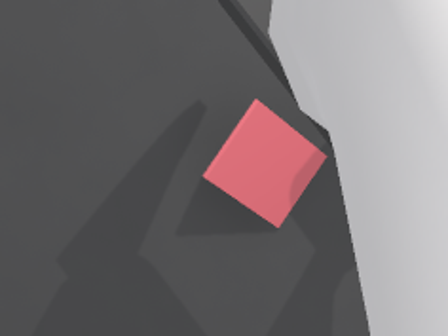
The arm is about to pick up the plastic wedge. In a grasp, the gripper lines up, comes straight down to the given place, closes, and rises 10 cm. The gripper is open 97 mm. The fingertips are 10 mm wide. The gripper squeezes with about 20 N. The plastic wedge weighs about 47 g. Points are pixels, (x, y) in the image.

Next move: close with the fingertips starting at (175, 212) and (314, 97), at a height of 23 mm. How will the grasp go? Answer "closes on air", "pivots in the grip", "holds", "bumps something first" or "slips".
holds
